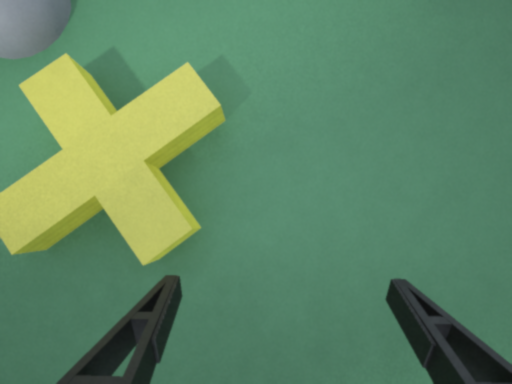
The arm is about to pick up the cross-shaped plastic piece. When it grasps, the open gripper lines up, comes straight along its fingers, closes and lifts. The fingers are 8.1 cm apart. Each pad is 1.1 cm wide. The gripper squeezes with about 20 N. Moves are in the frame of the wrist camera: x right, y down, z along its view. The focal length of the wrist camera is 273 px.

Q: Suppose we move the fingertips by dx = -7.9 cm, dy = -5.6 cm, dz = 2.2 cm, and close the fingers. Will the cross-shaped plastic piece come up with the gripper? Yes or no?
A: Yes

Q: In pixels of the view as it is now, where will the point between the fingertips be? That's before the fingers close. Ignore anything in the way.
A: [113, 153]
